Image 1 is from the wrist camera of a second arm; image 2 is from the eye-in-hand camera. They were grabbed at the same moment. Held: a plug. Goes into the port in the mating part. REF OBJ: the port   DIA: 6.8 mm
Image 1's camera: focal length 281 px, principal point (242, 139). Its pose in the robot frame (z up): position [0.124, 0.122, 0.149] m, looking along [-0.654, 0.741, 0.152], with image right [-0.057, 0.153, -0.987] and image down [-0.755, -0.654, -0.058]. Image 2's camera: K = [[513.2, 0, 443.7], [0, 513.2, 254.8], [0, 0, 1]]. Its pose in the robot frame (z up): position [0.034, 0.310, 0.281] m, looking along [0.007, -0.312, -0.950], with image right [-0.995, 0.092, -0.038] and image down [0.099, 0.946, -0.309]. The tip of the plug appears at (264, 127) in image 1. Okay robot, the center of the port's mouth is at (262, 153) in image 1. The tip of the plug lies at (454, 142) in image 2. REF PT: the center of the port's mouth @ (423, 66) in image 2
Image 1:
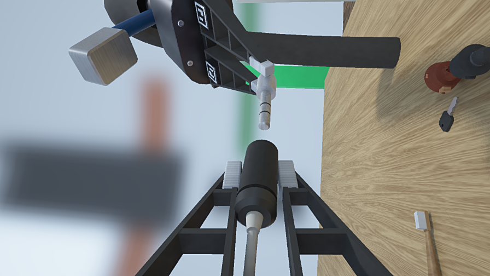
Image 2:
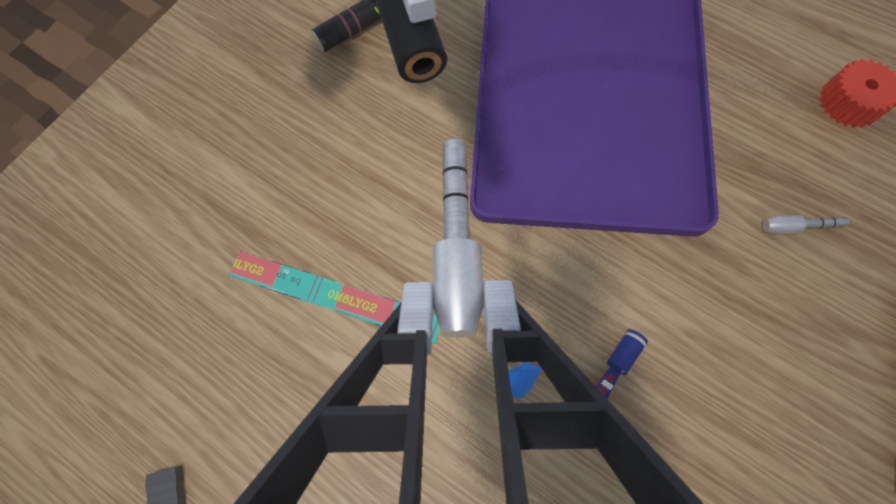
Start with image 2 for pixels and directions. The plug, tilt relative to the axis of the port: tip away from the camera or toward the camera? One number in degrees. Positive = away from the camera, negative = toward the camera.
3

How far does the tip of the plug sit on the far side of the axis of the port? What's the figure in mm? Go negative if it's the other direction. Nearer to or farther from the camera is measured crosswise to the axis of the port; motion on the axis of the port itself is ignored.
-0.5
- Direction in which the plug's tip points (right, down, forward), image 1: [-0.09, 0.71, -0.70]
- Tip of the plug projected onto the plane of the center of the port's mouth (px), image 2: (426, 63)
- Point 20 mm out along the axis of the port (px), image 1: (264, 131)
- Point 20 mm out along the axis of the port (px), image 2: (442, 123)
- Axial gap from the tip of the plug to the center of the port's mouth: 27.2 mm
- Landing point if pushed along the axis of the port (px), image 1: (260, 154)

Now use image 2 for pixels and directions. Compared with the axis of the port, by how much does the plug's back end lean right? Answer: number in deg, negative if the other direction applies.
-15
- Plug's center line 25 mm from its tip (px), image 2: (456, 229)
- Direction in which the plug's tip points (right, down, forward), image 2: [-0.01, -0.93, 0.36]

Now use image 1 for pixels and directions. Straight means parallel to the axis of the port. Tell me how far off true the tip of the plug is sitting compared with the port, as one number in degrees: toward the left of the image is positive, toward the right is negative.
-3°

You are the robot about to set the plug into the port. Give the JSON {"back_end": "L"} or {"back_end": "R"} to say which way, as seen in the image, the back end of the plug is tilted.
{"back_end": "L"}
